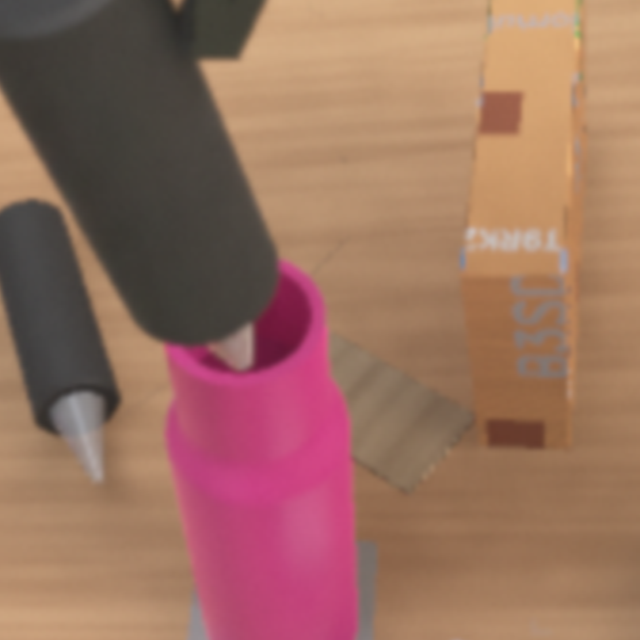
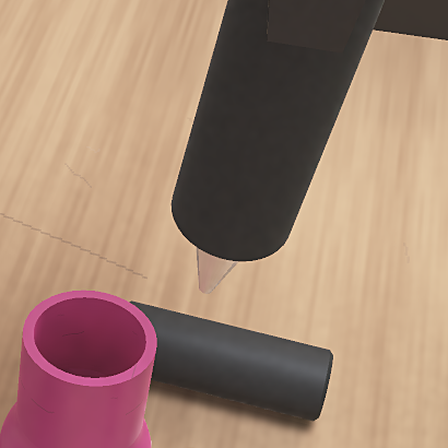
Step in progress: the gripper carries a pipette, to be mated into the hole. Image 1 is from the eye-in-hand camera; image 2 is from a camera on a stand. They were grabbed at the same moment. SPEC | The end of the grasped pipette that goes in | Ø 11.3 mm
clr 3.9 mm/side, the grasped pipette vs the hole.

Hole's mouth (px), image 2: [90, 336]
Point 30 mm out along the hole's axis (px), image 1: [223, 170]
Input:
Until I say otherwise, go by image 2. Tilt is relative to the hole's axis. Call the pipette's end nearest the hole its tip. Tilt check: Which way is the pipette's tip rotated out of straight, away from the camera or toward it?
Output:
The tip is rotated 10° away from the camera.
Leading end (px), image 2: [205, 288]
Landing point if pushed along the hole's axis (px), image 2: [192, 350]
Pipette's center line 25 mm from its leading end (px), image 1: [186, 248]
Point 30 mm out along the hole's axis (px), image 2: [108, 197]
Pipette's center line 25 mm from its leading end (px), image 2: [240, 186]
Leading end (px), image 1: [242, 361]
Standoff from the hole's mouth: 14.2 mm
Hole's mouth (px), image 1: [242, 317]
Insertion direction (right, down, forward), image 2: [-0.10, 0.77, 0.63]
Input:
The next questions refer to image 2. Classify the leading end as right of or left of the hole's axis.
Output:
Right
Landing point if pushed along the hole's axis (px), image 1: [250, 424]
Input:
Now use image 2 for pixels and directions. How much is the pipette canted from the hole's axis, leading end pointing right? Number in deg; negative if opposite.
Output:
-4
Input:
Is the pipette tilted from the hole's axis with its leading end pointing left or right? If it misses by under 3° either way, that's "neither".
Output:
Left
